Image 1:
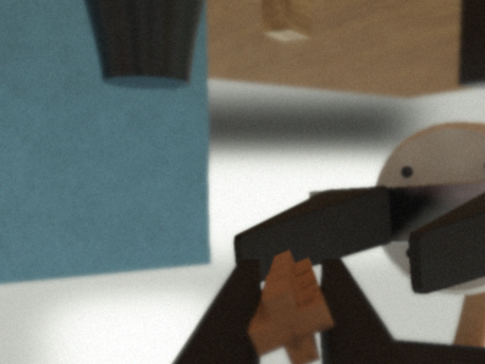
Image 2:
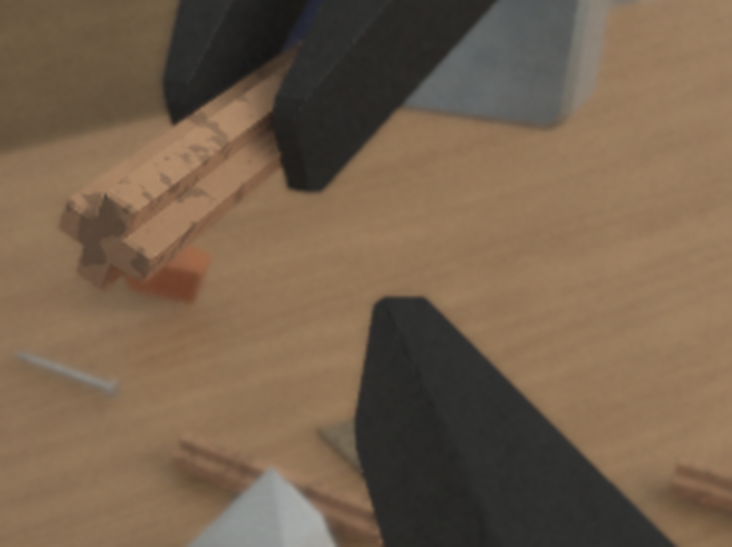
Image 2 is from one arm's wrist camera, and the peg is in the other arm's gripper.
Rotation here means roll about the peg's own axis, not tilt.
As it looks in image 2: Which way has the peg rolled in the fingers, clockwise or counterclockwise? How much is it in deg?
23 deg clockwise

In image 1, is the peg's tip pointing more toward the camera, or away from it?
Away

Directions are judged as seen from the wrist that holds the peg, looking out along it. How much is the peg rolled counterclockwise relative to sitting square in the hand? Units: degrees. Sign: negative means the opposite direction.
+23
